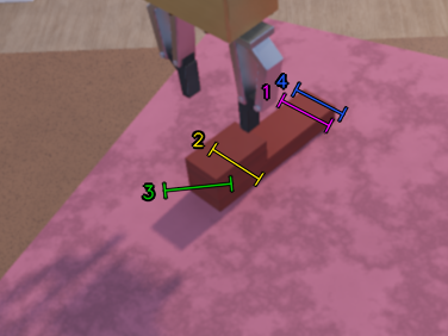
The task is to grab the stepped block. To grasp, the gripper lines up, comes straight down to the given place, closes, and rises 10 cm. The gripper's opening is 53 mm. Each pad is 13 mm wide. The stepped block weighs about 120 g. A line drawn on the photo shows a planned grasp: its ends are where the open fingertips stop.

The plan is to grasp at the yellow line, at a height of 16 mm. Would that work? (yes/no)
yes
